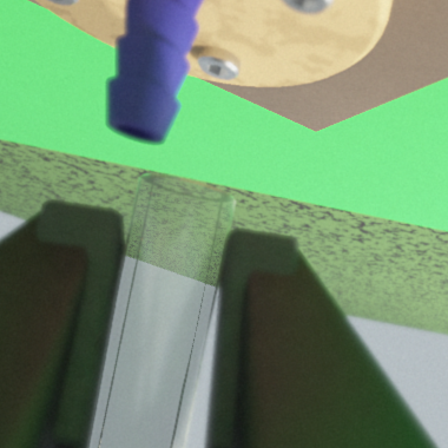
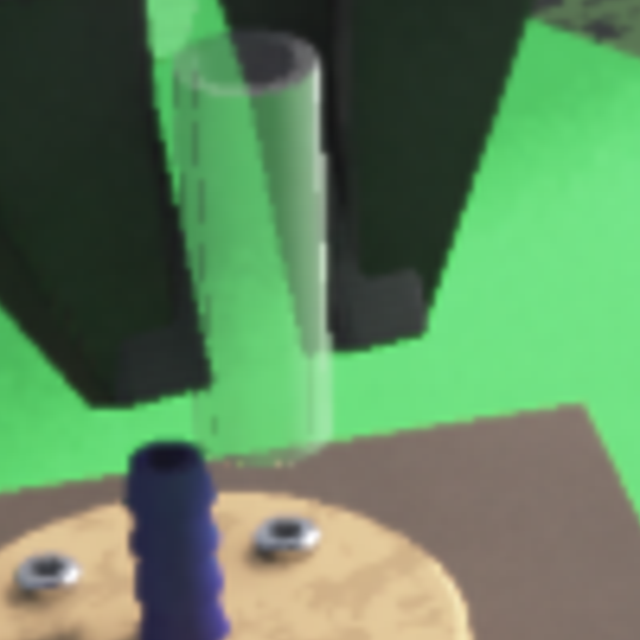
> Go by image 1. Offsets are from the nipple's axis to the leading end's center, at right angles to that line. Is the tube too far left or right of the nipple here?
right

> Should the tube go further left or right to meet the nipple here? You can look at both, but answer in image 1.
left

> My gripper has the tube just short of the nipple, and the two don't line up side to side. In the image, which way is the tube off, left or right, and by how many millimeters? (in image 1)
Right, 6.4 mm

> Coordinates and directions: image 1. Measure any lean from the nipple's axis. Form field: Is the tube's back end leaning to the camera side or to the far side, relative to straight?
The back end leans 2° to the far side.

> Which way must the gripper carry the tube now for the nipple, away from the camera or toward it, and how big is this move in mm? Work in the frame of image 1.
Toward the camera, 4.7 mm.

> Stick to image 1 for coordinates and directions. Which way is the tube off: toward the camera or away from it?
Away from the camera, 4.7 mm.

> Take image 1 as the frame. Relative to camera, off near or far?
Far
